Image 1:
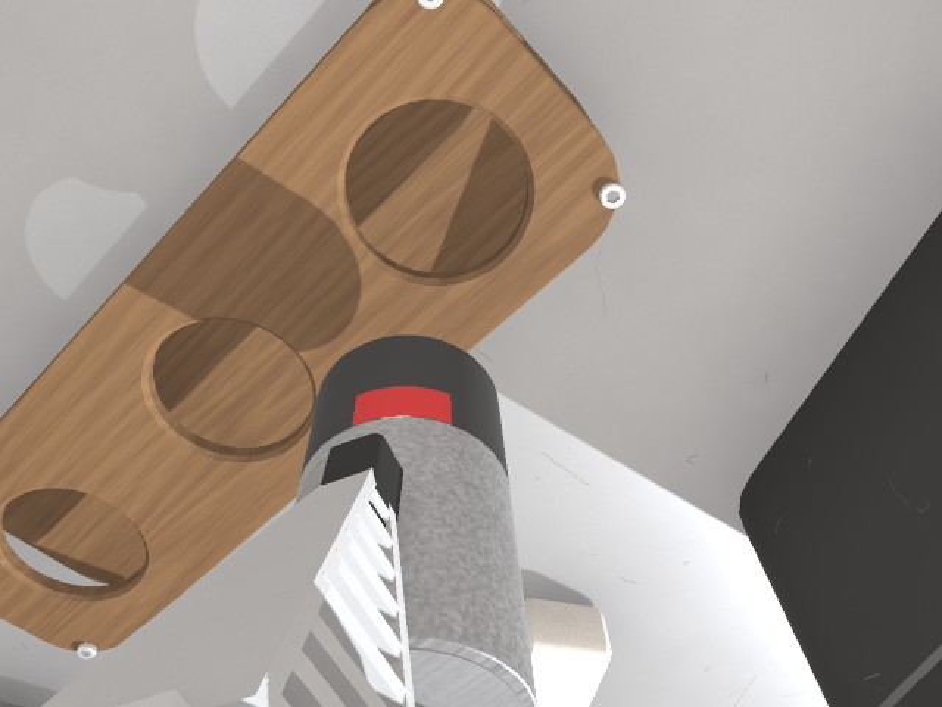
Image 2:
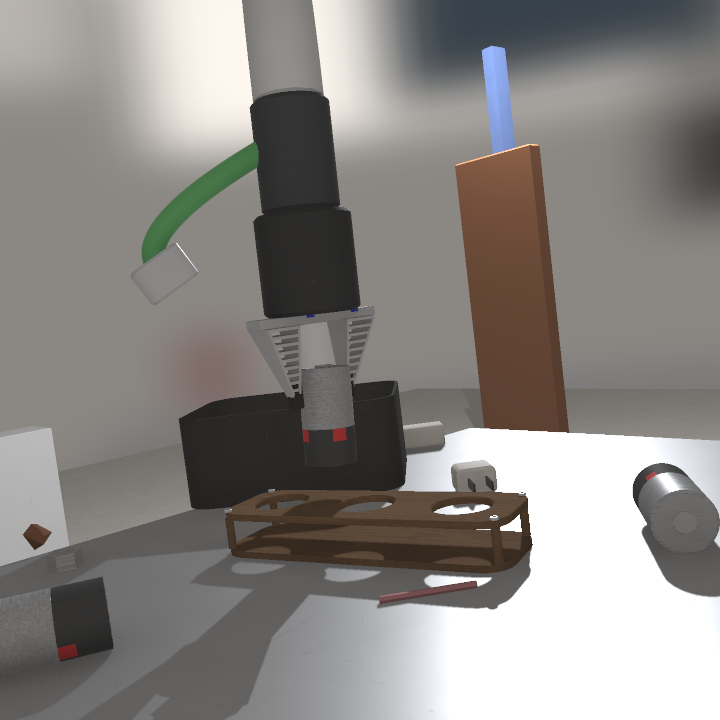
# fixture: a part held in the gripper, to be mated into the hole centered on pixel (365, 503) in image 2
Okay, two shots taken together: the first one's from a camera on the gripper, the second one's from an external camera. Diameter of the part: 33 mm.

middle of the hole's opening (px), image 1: (230,393)
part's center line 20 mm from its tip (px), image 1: (405,486)
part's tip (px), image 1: (408,411)
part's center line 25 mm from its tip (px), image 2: (328,423)
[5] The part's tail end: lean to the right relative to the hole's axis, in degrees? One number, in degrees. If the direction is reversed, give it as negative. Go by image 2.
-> 3
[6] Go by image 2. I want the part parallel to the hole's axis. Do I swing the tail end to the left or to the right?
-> left
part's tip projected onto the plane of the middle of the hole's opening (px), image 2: (335,493)
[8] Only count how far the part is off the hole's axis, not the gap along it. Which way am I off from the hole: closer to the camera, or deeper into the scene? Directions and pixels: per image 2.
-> Deeper into the scene.
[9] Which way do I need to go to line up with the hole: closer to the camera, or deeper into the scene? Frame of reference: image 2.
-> Closer to the camera.
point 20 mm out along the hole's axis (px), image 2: (361,469)
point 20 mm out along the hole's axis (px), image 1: (203,452)
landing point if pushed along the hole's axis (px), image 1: (413,357)
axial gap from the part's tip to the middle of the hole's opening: 1.96 cm
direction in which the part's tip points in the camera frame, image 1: [-0.05, -0.54, 0.84]
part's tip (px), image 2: (331,462)
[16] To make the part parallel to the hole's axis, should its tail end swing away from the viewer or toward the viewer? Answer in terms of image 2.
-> toward
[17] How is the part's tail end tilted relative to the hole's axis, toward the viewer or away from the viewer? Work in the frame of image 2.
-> away
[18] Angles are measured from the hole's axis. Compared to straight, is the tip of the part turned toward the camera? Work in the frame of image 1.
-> Yes
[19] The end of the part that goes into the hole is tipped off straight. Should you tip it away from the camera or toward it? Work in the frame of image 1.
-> away
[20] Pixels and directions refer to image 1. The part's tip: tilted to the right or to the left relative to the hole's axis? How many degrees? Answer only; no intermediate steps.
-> 2° left
